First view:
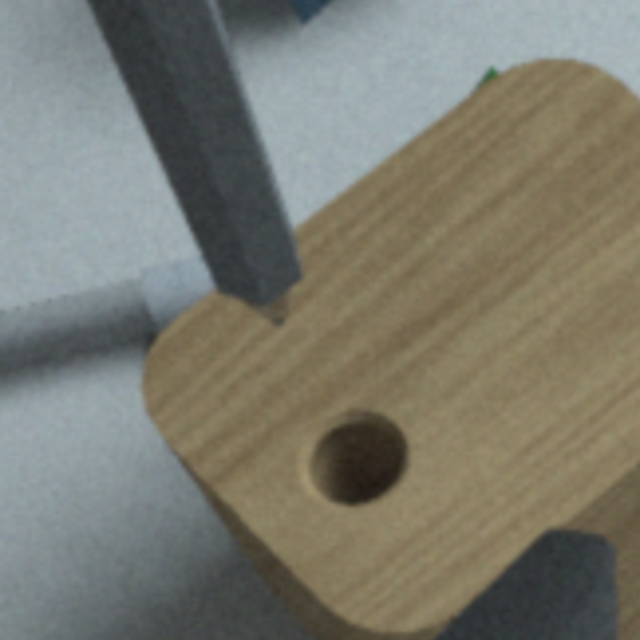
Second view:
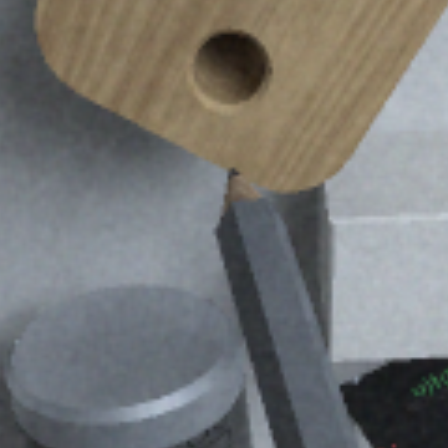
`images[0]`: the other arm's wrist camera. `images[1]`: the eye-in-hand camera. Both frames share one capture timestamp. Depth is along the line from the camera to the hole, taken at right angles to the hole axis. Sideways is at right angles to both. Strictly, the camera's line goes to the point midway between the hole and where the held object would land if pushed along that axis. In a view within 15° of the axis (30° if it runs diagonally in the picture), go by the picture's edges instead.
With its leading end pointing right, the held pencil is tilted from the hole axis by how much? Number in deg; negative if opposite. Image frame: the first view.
-3

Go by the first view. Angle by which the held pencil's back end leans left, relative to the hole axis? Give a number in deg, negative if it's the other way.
-3

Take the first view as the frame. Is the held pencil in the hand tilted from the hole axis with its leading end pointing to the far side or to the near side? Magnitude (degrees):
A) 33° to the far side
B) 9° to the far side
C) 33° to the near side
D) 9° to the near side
B

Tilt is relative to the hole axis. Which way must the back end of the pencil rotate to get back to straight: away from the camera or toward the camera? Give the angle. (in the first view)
Away from the camera, 9°

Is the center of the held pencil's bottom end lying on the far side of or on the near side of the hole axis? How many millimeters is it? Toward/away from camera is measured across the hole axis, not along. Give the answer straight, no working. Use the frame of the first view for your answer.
0 mm
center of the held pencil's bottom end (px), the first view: (279,321)
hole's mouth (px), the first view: (353,459)
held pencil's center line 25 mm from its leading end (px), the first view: (236,211)
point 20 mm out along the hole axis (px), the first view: (309,377)
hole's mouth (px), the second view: (229,72)
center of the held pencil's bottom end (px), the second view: (232,171)
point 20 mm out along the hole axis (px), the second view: (230,130)
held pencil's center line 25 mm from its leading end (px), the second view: (264,275)
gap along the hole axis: 32 mm
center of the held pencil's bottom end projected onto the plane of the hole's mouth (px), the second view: (229,73)
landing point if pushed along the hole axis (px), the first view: (353,460)
